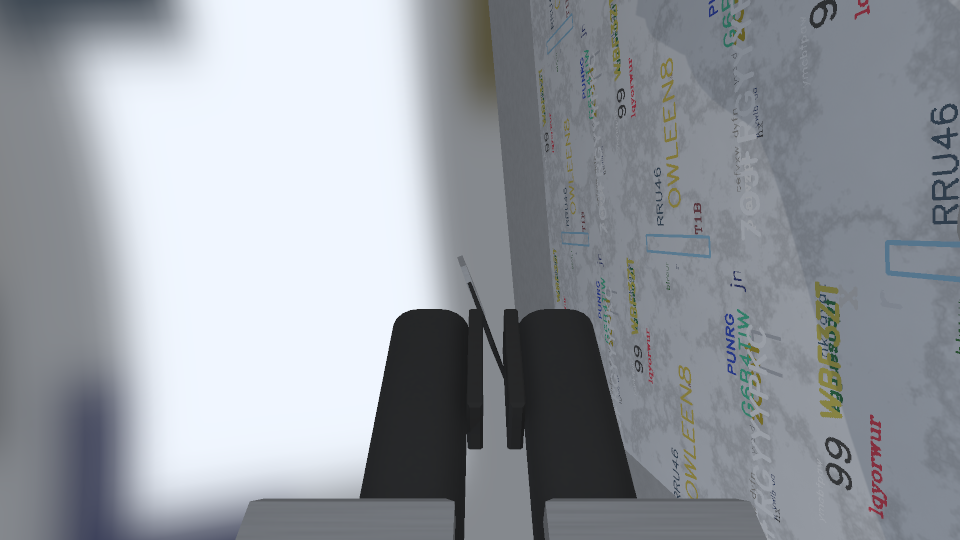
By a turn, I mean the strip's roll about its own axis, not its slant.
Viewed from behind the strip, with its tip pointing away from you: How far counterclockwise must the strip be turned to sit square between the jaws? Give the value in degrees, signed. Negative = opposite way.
-17.9
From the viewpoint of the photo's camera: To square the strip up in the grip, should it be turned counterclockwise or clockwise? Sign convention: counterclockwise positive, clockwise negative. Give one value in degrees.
-17.9
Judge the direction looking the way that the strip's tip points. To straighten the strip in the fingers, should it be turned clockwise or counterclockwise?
clockwise
